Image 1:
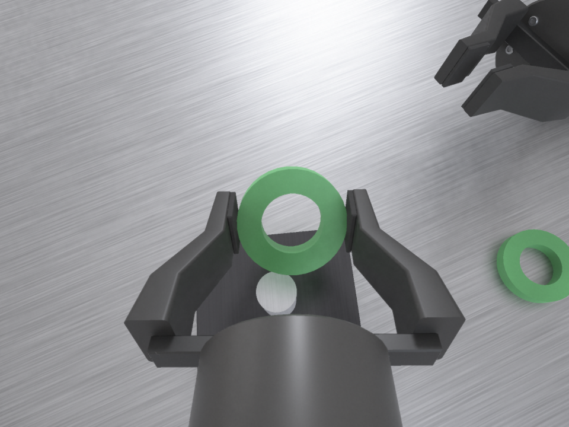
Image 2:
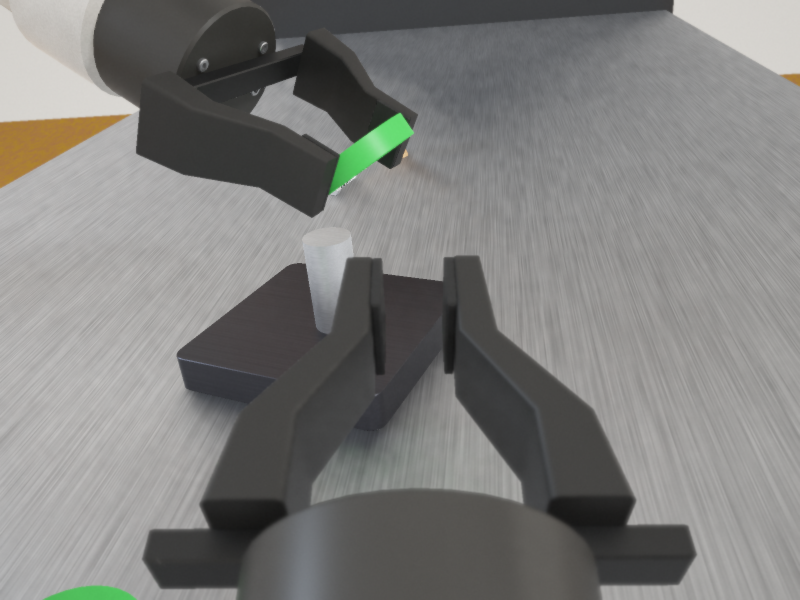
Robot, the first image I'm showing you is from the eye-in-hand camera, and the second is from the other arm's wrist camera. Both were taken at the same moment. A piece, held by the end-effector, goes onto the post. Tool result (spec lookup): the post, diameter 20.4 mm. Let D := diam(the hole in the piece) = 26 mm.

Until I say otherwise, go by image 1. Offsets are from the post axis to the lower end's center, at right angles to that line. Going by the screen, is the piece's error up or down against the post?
The error is up on the screen.
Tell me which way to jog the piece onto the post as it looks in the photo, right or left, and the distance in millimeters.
Left, 7.8 millimeters
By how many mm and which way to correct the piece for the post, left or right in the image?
7.8 mm left
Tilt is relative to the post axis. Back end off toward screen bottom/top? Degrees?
Toward screen bottom, 34°
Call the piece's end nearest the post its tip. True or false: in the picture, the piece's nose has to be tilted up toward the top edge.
False
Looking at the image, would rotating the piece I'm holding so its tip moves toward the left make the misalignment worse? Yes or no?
Yes
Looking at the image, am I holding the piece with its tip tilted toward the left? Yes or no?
Yes
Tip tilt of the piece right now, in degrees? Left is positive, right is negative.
+4°
